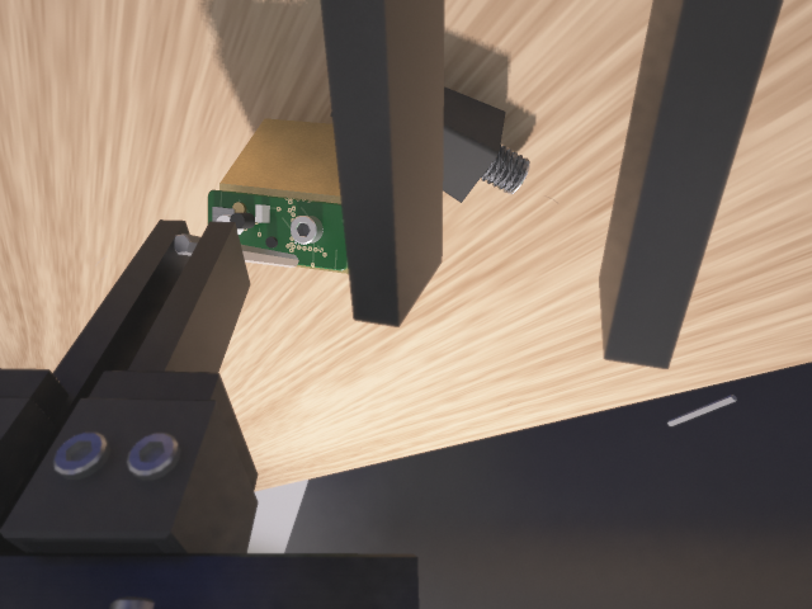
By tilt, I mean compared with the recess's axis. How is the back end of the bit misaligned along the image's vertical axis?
Tilted up
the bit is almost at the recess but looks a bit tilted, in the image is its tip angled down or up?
its tip is angled down.
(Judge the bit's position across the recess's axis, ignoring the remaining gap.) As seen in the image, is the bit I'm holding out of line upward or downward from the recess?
downward
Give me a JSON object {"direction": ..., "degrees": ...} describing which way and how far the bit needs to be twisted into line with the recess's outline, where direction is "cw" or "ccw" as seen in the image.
{"direction": "cw", "degrees": 15.5}
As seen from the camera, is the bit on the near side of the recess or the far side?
far
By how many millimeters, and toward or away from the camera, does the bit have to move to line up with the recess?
2 mm toward the camera.
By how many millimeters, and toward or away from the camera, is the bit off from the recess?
2 mm away from the camera.
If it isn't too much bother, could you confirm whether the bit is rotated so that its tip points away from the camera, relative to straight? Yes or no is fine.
Yes
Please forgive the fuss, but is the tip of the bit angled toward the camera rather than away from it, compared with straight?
No
